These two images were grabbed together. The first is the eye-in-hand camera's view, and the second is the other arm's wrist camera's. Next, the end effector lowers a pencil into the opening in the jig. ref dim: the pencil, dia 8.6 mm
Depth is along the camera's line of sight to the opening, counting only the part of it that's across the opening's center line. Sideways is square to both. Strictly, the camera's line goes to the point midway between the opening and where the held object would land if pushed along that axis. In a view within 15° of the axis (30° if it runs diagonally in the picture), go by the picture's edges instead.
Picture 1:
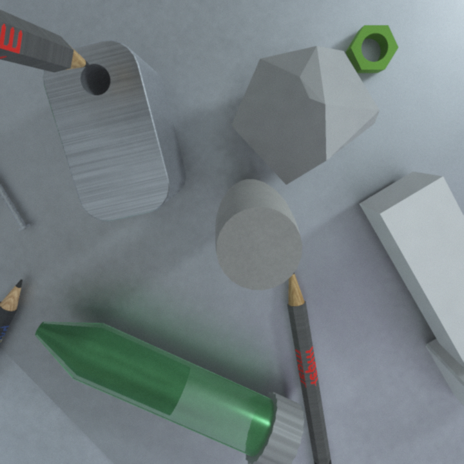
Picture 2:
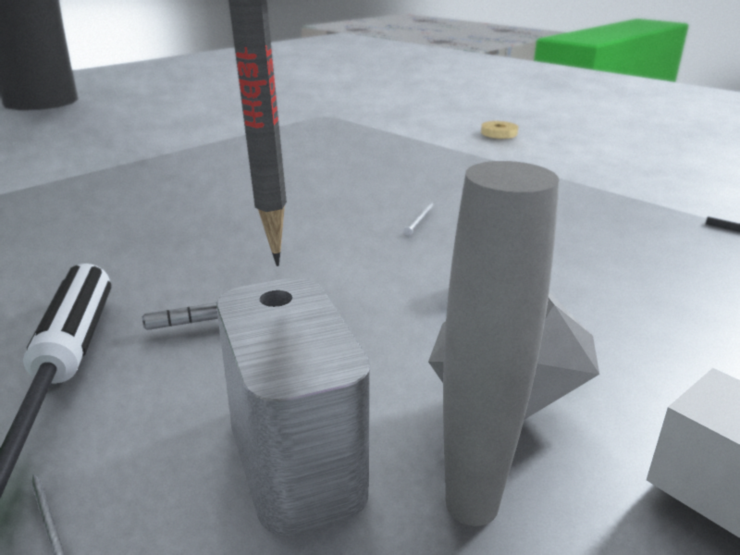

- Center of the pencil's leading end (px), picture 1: [87, 64]
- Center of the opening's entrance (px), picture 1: [95, 79]
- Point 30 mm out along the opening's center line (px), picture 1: [52, 60]
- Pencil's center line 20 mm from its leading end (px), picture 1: [54, 53]
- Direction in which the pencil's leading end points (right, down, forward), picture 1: [0.04, -0.27, 0.96]
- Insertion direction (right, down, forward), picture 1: [0.00, -0.21, 0.98]
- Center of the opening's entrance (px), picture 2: [275, 298]
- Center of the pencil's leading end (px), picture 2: [277, 265]
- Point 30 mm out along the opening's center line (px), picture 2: [268, 199]
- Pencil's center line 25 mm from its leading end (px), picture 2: [268, 183]
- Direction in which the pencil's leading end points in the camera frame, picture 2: [0.02, 0.85, 0.53]
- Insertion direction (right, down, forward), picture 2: [-0.01, 0.88, 0.48]
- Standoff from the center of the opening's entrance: 9.0 mm
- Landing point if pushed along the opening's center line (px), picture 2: [279, 293]
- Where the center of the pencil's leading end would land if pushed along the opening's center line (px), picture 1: [98, 70]

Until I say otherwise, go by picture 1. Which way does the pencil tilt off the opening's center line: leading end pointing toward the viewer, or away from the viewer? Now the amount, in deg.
1° toward

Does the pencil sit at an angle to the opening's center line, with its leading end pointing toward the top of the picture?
Yes

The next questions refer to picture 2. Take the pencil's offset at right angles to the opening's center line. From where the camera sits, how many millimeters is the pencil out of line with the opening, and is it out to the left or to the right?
1.1 mm, to the right

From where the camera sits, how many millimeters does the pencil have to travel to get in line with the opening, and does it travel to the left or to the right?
1.1 mm, to the left
